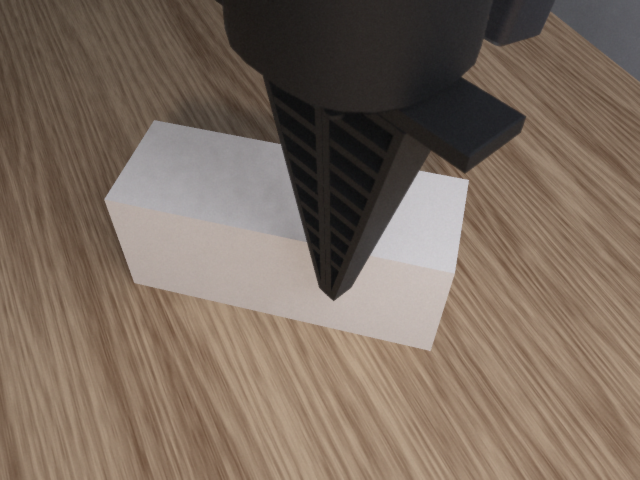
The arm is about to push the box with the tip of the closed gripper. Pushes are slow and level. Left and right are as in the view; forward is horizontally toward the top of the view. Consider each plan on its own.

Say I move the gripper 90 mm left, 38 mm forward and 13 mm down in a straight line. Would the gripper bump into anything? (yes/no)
yes

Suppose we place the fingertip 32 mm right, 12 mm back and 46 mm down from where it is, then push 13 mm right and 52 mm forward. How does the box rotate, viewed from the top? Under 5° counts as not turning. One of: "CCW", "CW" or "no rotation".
CCW

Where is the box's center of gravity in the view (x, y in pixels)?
(291, 234)
